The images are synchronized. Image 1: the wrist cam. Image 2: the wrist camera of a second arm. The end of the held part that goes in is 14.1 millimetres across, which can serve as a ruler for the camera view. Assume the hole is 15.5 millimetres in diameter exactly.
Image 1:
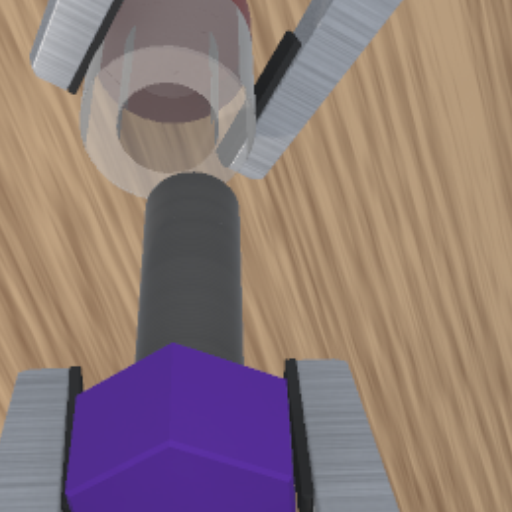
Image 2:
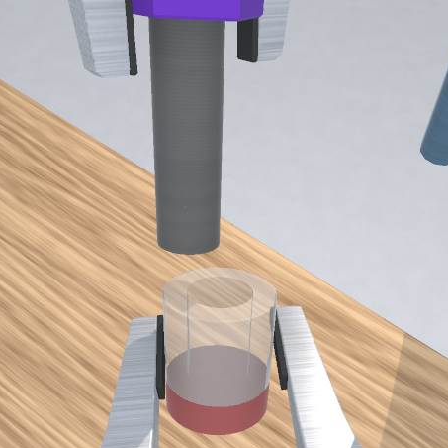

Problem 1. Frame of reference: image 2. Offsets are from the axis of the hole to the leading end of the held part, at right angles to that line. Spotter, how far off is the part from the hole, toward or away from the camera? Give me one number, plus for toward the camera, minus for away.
-4.3 mm
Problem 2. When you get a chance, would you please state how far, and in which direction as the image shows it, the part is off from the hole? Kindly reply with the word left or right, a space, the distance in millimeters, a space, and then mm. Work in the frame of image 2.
left 7.4 mm
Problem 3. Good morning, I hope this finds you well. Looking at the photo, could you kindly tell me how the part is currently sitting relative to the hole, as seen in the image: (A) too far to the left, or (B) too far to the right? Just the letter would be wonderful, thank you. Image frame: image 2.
A
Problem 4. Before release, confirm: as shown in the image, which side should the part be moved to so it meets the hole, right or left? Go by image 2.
Right
